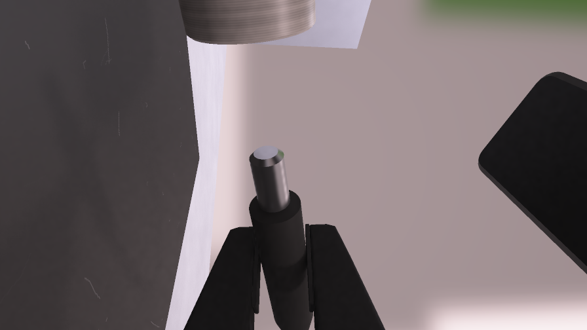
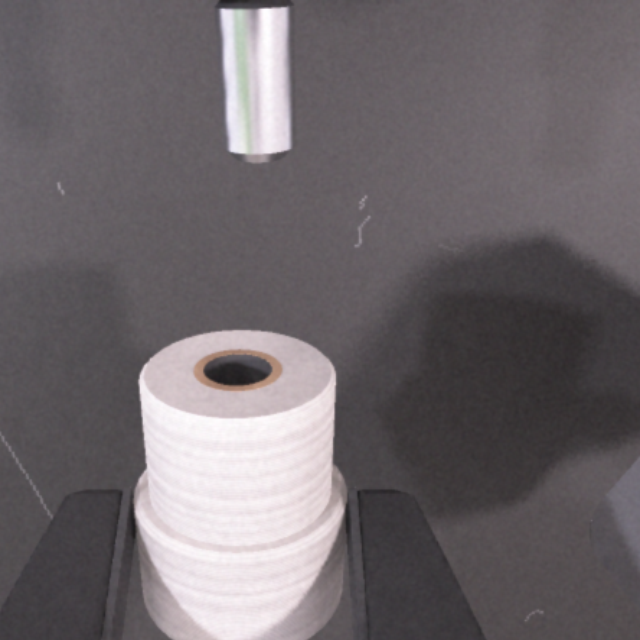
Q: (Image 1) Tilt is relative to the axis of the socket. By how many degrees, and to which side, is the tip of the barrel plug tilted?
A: 2.2° to the left
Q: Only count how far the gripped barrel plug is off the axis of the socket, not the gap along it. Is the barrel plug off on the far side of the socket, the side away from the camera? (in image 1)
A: No
